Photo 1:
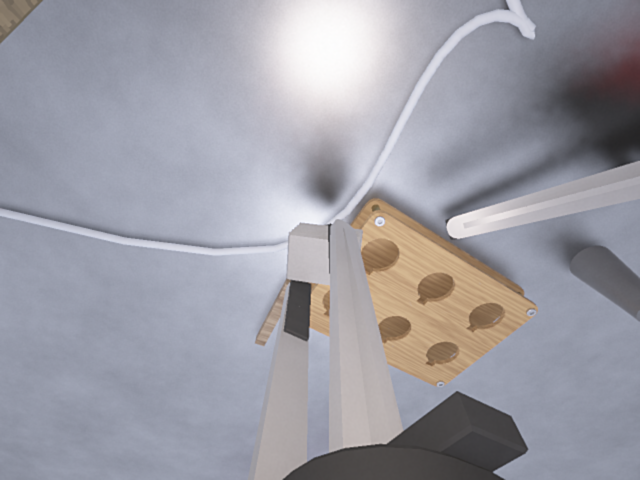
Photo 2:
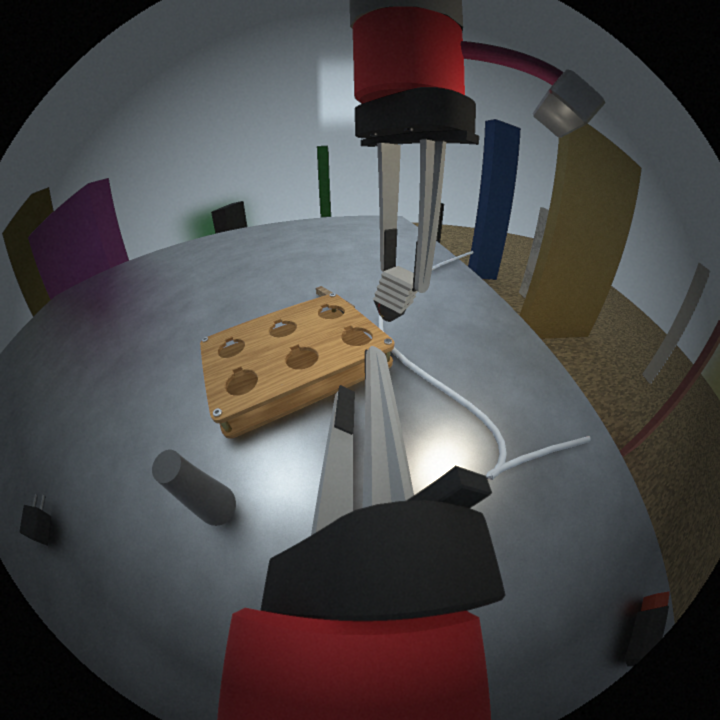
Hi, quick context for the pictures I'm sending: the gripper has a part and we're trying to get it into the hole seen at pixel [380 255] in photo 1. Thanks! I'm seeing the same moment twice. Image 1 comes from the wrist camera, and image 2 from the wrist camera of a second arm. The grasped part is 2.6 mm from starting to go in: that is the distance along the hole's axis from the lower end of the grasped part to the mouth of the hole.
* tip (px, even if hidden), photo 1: (333, 239)
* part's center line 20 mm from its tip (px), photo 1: (327, 249)
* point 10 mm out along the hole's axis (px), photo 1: (382, 265)
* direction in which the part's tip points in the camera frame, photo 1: [0.19, -0.27, 0.95]
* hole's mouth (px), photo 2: (357, 335)
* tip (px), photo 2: (386, 318)
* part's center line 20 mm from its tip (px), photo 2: (395, 297)
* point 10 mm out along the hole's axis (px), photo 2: (356, 325)
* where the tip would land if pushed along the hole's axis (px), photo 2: (386, 321)
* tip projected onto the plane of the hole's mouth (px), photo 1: (333, 237)

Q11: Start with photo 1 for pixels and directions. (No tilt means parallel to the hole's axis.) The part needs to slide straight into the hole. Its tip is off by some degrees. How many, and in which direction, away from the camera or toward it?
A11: 16 degrees, away from the camera.

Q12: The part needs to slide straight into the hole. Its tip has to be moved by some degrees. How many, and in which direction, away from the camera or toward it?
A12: 16 degrees, toward the camera.

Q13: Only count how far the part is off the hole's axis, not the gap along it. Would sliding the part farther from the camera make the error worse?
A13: No

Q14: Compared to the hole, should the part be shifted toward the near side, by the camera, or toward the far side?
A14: Toward the far side, 18 mm.

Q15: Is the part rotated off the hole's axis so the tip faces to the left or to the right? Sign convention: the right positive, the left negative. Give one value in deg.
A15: 7

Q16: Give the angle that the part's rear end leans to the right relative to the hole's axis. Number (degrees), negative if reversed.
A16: -7

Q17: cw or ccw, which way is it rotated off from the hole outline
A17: ccw

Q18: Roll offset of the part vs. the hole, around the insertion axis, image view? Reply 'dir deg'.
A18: ccw 29

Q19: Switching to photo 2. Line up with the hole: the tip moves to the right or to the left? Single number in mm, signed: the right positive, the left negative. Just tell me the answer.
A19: -23

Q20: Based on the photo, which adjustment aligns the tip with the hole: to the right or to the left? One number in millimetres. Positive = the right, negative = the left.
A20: -23
